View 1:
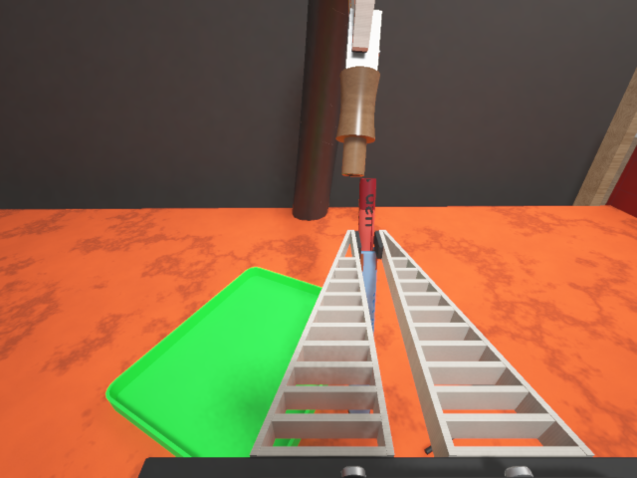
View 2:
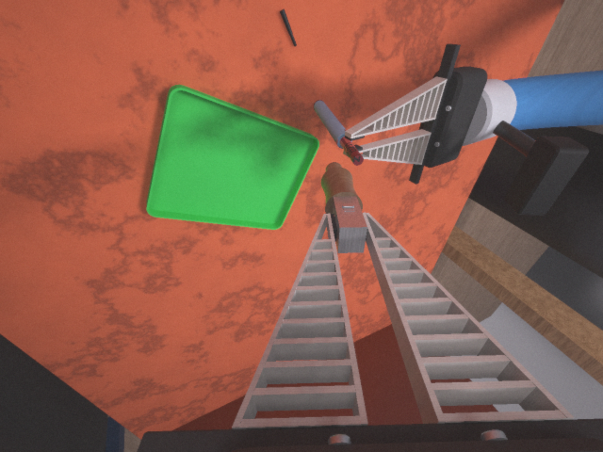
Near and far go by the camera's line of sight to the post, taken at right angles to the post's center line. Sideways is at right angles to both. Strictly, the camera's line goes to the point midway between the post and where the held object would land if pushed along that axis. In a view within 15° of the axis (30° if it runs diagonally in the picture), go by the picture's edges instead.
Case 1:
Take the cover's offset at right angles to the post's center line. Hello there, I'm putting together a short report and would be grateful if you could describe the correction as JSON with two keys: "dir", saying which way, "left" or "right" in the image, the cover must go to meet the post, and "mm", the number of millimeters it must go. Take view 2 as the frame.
{"dir": "right", "mm": 18.6}

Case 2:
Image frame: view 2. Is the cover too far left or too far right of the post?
left

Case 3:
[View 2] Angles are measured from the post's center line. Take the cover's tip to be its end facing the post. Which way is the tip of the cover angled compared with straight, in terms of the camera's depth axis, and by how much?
Away from the camera, 7°

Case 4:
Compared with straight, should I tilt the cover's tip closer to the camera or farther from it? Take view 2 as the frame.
Closer to the camera.

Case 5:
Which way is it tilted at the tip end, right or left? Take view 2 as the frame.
right

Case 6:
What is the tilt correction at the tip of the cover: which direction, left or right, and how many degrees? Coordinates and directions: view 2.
Left, 5°

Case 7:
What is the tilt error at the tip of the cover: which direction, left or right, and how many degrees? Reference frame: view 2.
Right, 5°
